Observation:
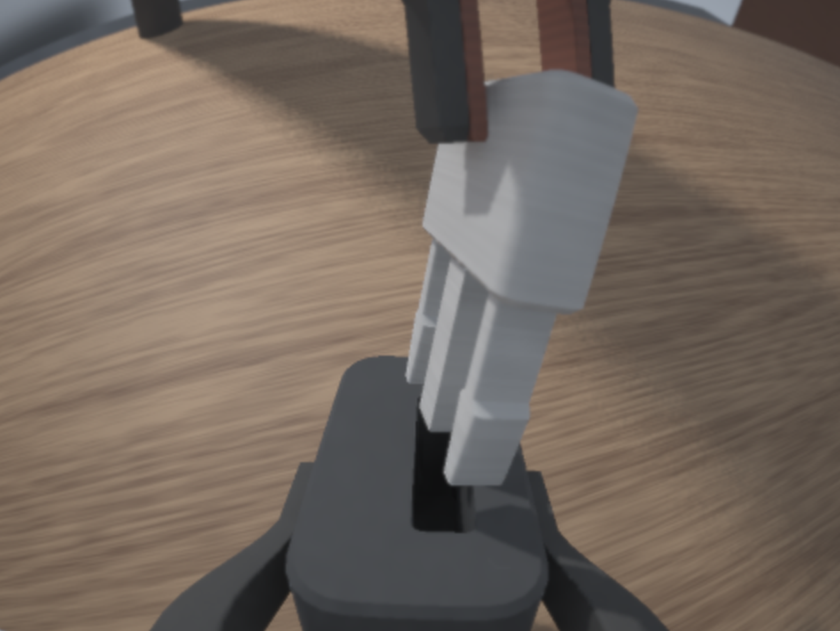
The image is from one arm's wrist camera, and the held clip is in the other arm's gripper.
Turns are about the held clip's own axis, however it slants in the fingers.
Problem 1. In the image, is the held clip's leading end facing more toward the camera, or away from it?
away

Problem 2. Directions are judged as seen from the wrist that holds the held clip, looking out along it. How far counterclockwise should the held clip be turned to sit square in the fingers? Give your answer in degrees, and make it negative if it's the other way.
+6
